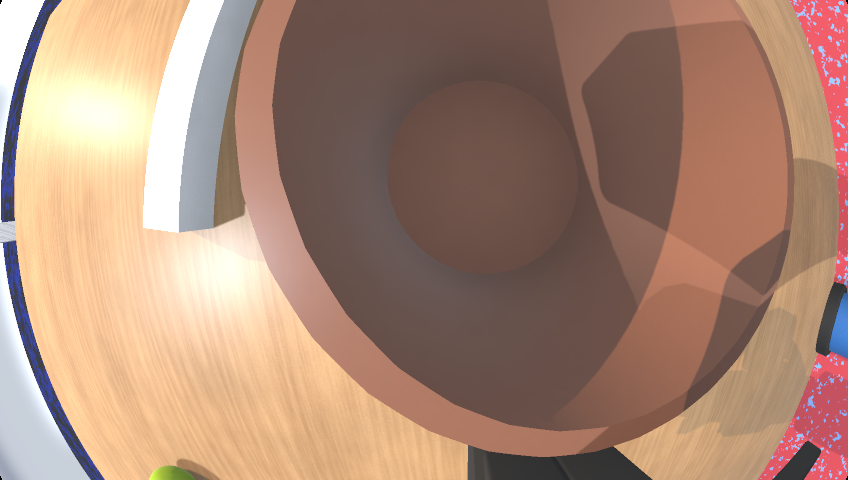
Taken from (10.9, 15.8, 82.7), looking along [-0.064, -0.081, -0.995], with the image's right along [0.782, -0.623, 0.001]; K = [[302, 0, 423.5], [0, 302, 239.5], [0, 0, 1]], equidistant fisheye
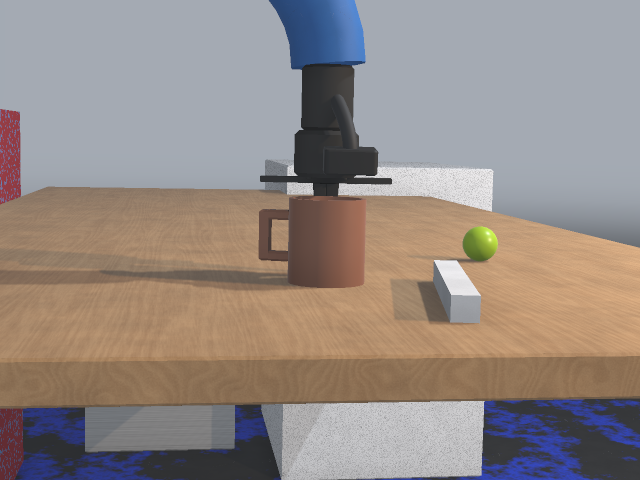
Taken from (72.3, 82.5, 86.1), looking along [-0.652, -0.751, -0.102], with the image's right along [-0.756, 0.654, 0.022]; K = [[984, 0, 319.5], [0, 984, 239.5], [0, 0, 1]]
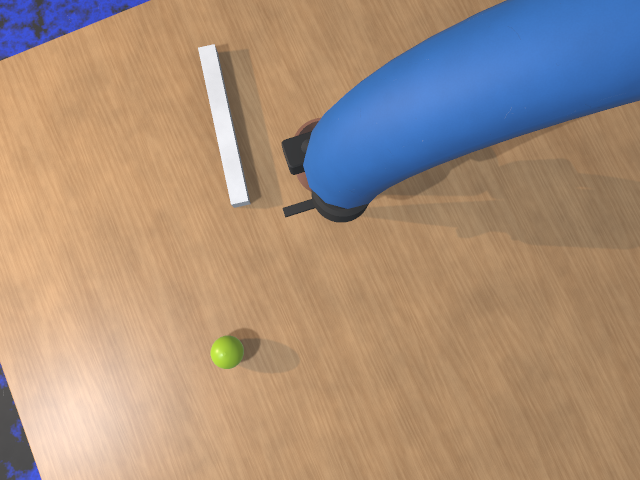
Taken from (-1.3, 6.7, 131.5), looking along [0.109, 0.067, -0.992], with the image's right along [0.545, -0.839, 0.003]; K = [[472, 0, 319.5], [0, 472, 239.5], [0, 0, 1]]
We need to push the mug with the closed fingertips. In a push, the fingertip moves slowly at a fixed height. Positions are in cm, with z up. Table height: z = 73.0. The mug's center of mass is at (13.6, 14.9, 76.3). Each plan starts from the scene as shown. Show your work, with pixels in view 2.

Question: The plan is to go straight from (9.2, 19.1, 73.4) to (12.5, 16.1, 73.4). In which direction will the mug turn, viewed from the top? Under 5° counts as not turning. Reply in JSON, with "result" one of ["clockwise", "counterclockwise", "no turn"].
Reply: Center of mass: (319, 246)
Path: (384, 279) to (336, 278)
Looking along the push, its line passes 0.1 cm left of the center of mass.
That leaves almost no lever to turn it.
Answer: {"result": "no turn"}

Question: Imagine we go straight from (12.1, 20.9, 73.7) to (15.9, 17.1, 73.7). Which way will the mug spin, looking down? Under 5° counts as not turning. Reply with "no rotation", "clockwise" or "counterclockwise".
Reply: Center of mass: (319, 246)
Path: (375, 281) to (315, 279)
Looking along the push, its line passes 3.1 cm left of the center of mass.
Pushing on the left turns it clockwise.
Answer: clockwise
